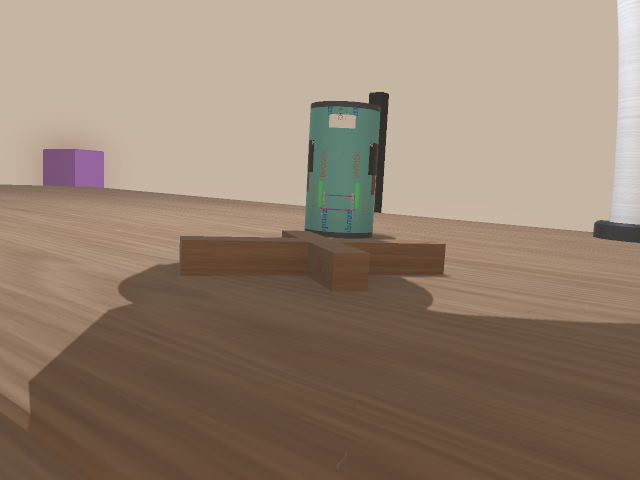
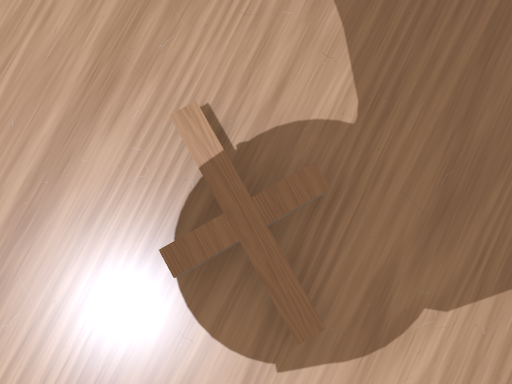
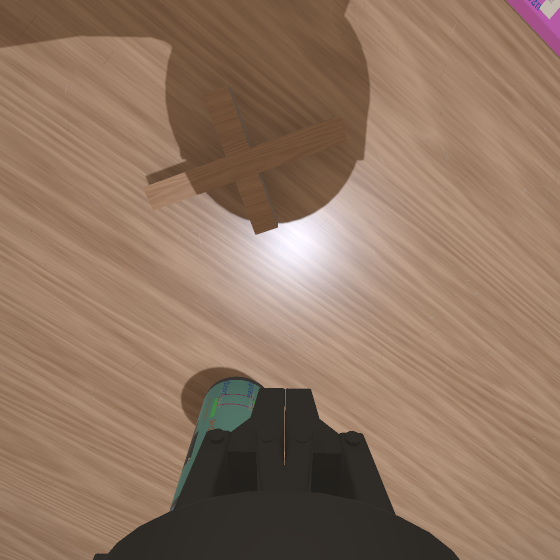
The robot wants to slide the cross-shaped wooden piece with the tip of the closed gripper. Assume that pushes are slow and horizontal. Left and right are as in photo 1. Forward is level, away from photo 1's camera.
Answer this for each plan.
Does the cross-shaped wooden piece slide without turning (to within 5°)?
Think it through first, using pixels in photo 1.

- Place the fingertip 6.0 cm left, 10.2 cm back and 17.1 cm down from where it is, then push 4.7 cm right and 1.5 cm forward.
Center of mass: (318, 256)
Path: (139, 245) to (238, 246)
Looking along the push, its line passes 0.1 cm left of the center of mass.
That leaves almost no lever to turn it.
Answer: Yes.
